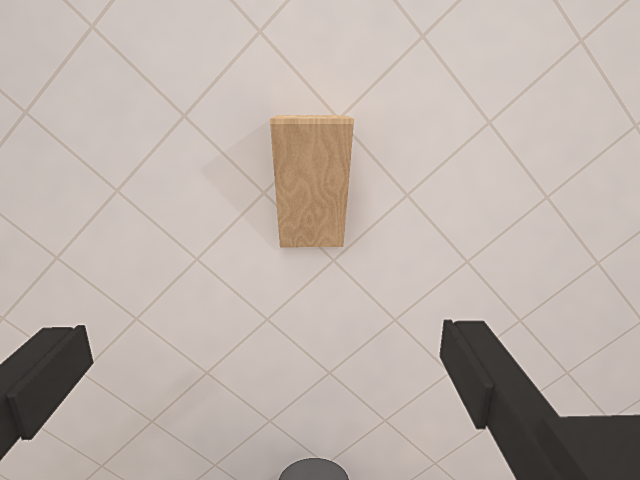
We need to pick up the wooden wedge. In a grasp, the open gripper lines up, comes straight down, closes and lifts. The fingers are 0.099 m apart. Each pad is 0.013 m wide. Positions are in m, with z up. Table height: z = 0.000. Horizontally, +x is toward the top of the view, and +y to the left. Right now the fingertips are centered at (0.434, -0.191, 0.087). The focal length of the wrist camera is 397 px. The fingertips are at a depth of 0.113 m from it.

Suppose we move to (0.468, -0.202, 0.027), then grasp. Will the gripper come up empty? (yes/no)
yes

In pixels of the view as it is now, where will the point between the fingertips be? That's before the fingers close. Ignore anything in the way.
(307, 180)

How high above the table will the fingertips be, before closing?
0.027 m
